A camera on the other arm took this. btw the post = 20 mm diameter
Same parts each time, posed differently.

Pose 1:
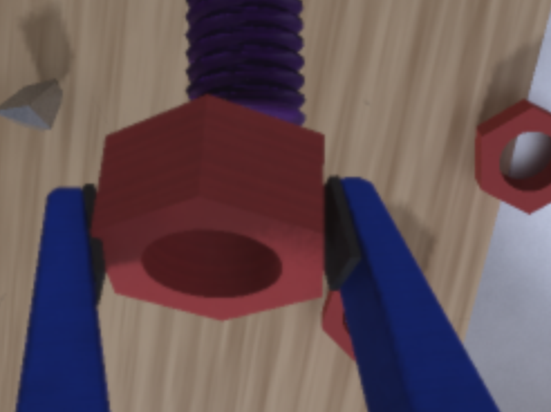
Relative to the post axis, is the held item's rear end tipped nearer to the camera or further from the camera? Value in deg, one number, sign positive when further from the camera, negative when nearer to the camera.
-21
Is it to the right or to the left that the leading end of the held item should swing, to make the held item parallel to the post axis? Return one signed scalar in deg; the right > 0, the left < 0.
-4
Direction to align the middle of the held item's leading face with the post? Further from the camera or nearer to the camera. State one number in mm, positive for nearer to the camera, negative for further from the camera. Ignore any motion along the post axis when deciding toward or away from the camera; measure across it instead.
-7.1

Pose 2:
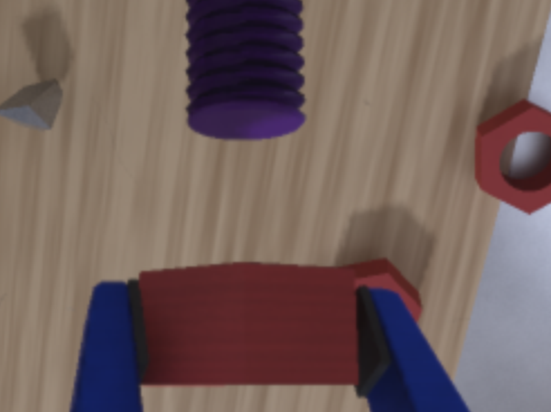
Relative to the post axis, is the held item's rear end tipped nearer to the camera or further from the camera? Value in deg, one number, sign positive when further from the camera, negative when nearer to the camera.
0
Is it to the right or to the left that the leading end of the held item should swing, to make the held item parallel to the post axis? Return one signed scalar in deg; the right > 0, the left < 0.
0
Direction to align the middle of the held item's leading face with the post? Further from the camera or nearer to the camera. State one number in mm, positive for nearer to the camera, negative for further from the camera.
0.0

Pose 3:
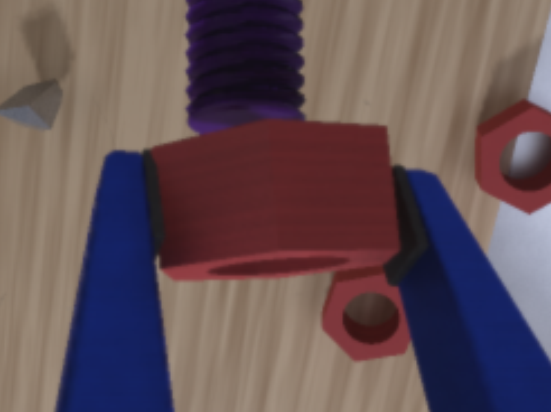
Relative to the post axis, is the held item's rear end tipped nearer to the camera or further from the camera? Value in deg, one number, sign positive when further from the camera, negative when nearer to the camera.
+1
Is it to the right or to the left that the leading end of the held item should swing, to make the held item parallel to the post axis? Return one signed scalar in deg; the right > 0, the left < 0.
+4
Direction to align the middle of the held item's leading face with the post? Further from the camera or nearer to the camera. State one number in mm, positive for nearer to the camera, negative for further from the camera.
-14.9

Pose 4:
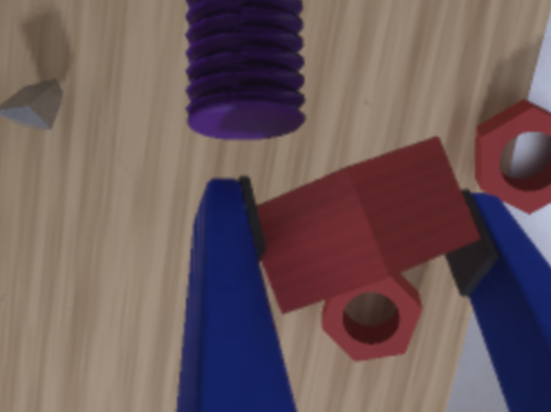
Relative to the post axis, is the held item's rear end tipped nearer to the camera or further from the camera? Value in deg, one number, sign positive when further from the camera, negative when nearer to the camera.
+8
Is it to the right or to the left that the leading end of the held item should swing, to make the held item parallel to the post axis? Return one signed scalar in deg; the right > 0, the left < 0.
+20
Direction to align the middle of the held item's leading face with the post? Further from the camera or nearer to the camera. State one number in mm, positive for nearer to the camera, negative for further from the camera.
+2.9

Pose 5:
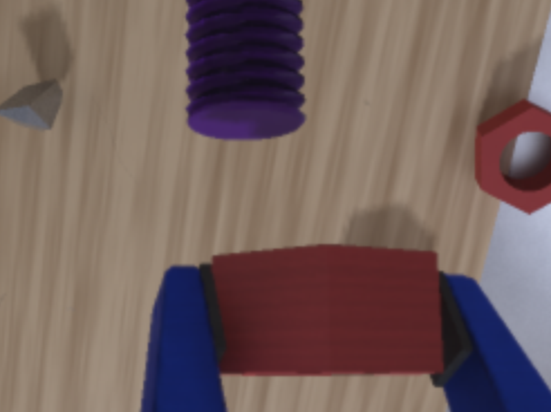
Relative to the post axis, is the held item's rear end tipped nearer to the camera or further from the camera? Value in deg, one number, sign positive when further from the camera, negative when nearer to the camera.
0
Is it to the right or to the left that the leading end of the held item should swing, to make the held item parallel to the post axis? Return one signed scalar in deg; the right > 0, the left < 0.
0
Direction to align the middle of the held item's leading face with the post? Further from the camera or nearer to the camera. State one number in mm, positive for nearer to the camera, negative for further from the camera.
-4.7

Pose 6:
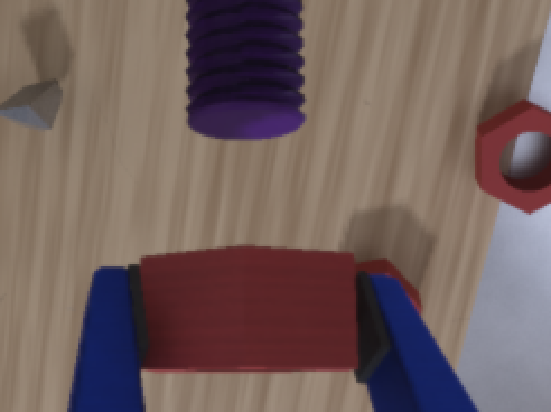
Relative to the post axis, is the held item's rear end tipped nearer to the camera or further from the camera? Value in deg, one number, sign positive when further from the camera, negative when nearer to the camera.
0
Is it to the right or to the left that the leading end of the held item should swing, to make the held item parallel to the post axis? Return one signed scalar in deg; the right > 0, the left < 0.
0
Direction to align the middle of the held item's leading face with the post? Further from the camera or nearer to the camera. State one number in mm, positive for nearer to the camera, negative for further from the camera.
0.0

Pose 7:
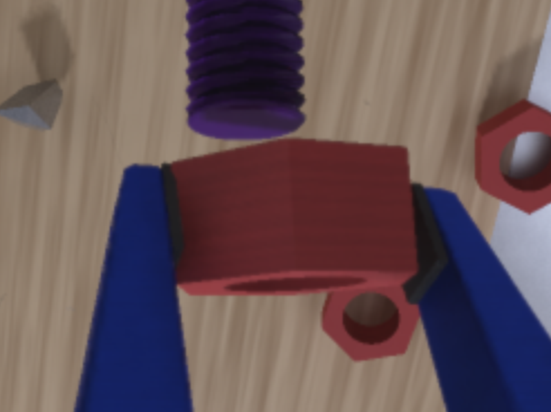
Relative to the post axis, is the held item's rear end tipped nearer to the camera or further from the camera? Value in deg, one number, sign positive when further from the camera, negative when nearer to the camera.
+1
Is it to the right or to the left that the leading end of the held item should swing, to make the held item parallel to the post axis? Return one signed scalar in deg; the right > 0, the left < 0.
+2
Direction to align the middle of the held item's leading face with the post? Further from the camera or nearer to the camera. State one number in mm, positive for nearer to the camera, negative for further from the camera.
-14.3

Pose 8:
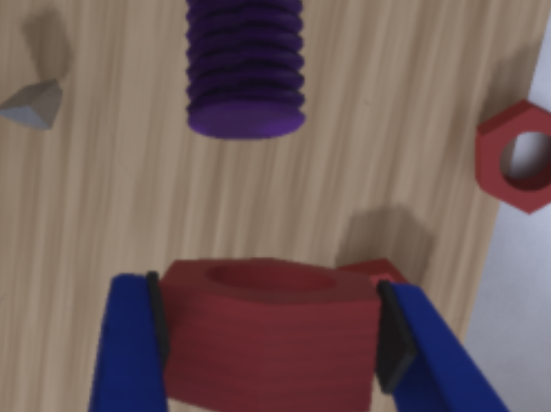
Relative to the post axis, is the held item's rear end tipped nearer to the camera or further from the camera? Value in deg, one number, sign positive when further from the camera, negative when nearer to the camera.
+18
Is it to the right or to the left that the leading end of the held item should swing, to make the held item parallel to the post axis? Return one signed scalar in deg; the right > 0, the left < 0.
-5
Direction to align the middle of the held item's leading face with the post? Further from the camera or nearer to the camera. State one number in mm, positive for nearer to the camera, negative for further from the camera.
-4.6
